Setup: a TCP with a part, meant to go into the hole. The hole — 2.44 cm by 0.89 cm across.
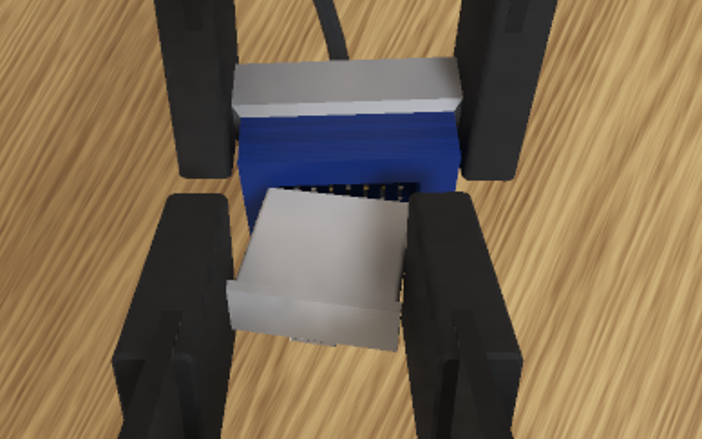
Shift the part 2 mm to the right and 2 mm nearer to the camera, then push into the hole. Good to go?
Not yet. That move goes the wrong way. Swing the part's tail end 11 deg to the right and 9 deg further from the camera, pivoting on its leading end. Shift the part 2 mm to the right and 2 mm further from the camera. Then push it straight in.

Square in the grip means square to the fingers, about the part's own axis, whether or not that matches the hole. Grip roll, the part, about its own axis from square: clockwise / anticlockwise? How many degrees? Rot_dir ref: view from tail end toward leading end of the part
1 deg anticlockwise

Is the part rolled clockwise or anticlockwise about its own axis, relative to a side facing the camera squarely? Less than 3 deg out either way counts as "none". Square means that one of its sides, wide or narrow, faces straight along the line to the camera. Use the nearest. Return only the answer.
anticlockwise
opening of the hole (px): (348, 200)
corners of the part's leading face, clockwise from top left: (267, 186), (412, 202), (409, 239), (270, 223)
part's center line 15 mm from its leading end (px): (322, 278)
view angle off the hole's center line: 51 deg
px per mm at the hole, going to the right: 5.8
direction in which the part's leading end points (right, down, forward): [0.20, -0.70, 0.69]
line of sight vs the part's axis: 43 deg
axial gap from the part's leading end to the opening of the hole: 4 mm
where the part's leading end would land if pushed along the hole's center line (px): (338, 192)
